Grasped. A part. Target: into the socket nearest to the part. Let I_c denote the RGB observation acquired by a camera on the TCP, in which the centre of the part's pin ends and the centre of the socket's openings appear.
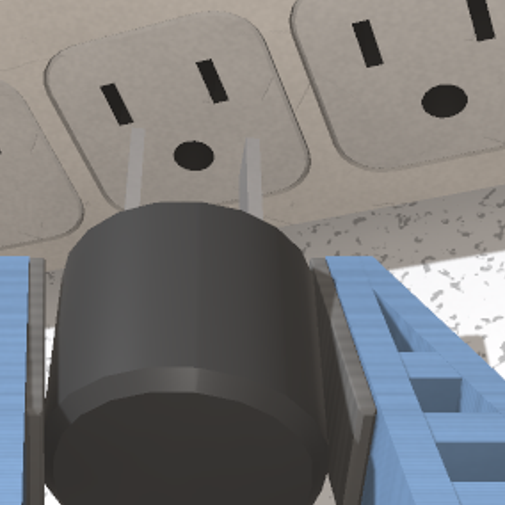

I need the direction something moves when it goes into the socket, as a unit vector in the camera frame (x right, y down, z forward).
[0.15, -0.64, 0.75]
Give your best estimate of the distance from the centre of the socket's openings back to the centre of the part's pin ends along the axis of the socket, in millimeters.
14.4 mm
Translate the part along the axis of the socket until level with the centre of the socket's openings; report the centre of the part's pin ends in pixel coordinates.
(195, 105)
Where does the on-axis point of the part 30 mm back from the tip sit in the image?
(182, 396)
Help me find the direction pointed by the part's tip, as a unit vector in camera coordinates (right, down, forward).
[0.11, -0.63, 0.77]
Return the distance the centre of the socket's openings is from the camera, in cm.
15.2 cm
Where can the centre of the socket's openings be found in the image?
(178, 123)
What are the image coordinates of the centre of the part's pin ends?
(188, 184)
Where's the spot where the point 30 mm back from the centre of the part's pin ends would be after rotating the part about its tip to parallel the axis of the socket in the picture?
(169, 398)
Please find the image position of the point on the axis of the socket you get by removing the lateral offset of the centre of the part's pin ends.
(169, 202)
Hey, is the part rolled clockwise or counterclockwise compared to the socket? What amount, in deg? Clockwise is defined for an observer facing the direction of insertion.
clockwise, 25.4°
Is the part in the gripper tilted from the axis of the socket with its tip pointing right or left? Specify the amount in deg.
left, 2.4°
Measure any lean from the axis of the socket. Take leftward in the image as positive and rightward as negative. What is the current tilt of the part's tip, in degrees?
2.4°
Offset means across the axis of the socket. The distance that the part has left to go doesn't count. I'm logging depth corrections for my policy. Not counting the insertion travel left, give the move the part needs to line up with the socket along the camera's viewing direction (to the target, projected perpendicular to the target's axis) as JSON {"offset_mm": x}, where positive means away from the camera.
{"offset_mm": 3.2}
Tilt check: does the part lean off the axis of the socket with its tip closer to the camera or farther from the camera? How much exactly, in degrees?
farther, 1.1°
